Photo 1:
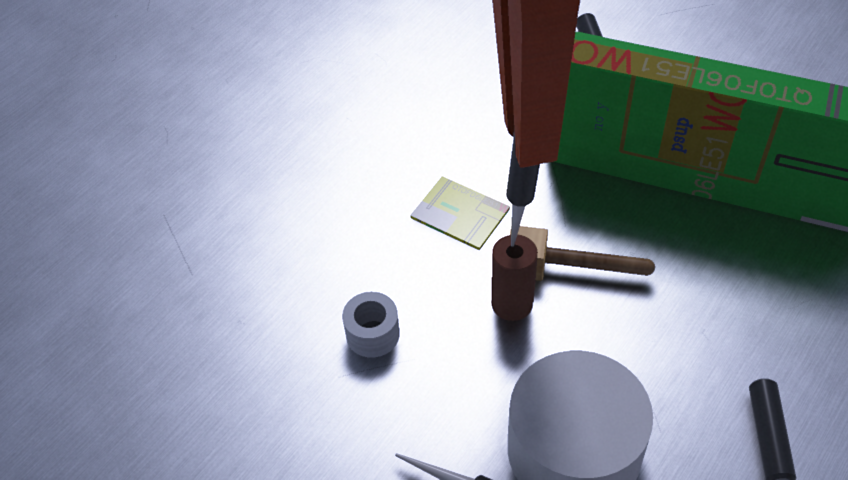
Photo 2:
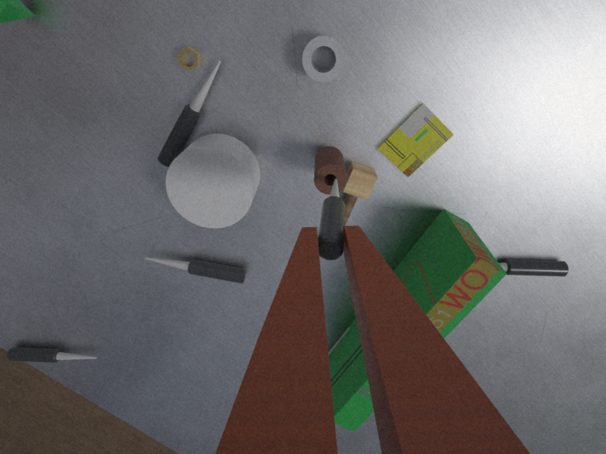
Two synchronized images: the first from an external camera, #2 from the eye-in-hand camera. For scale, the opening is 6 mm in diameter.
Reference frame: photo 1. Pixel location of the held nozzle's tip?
[512, 245]
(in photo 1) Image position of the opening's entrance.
[514, 251]
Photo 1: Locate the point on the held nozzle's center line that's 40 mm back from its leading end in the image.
[523, 172]
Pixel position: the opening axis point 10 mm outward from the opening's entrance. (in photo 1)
[515, 233]
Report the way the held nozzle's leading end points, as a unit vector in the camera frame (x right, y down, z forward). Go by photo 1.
[-0.01, 0.57, 0.82]
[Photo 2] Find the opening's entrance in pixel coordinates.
[330, 179]
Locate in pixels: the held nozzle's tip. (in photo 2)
[335, 179]
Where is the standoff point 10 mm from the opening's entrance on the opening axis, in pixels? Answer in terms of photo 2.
[330, 187]
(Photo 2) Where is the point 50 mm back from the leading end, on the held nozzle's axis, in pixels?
[331, 231]
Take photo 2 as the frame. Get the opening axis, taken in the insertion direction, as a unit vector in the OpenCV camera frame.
[0.04, -0.45, 0.89]
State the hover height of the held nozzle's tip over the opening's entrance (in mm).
0.2 mm
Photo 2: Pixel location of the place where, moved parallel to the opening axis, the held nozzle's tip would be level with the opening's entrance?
[335, 179]
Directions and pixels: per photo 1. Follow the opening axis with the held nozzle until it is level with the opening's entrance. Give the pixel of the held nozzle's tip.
[512, 245]
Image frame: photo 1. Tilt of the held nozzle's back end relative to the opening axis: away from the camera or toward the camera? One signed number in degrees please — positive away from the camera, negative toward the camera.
-2.8
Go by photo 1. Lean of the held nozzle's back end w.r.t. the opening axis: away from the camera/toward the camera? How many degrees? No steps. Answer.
toward, 2.8°
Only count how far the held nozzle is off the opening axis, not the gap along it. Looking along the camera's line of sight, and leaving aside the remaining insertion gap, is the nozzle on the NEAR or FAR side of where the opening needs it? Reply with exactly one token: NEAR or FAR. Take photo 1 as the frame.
FAR
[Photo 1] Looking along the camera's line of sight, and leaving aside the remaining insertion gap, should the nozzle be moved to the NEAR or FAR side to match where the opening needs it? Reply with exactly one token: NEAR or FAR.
NEAR
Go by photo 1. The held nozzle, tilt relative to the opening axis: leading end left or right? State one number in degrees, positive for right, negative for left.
-3.3
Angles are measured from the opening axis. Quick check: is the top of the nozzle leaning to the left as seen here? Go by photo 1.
No.
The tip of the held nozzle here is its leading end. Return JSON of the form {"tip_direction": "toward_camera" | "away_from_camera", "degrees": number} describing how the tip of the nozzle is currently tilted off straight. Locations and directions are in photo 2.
{"tip_direction": "toward_camera", "degrees": 2.2}
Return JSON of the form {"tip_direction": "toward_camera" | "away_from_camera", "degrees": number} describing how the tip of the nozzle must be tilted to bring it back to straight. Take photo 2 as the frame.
{"tip_direction": "away_from_camera", "degrees": 2.2}
